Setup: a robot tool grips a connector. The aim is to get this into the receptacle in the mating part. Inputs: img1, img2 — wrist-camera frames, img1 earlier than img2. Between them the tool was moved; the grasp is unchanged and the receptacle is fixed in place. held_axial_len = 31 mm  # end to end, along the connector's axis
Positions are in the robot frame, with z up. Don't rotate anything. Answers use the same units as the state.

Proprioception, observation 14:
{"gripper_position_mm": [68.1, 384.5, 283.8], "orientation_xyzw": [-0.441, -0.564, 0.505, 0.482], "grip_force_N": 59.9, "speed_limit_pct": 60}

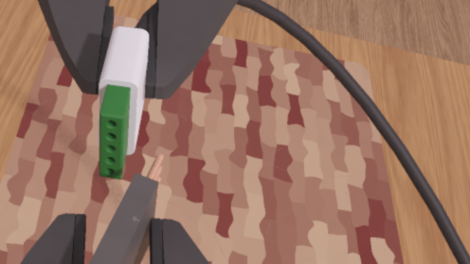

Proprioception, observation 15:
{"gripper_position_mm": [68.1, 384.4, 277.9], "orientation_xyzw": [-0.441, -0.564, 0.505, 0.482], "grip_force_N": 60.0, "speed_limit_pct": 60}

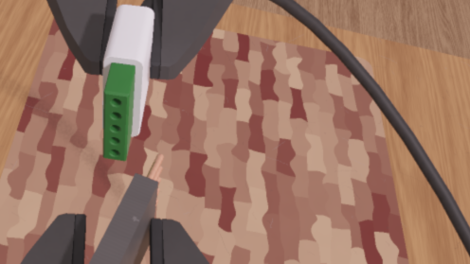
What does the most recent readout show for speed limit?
60%
